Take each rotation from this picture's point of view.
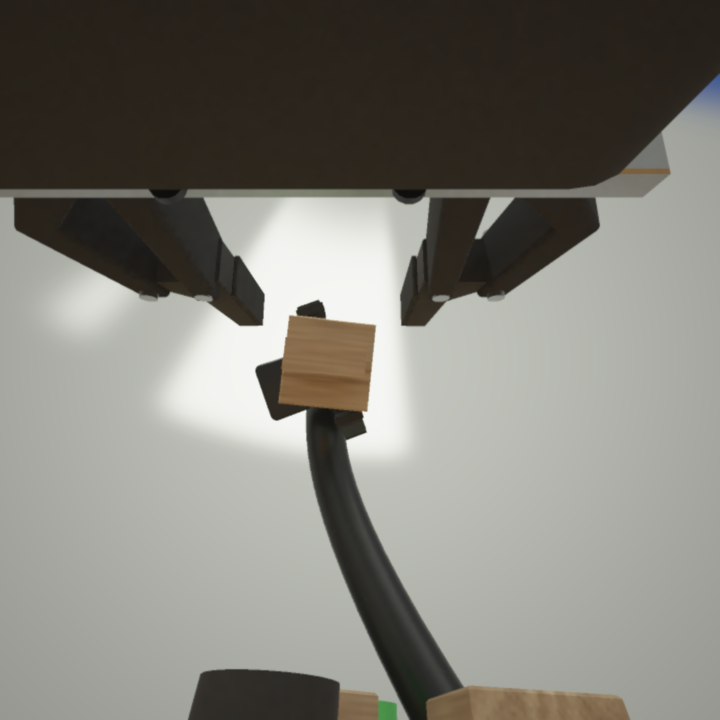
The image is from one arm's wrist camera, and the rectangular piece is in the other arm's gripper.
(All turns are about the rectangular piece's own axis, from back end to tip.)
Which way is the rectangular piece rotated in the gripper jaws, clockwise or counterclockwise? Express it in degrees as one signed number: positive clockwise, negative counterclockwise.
26
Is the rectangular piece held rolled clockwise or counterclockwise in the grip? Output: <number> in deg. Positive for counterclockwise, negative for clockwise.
-26
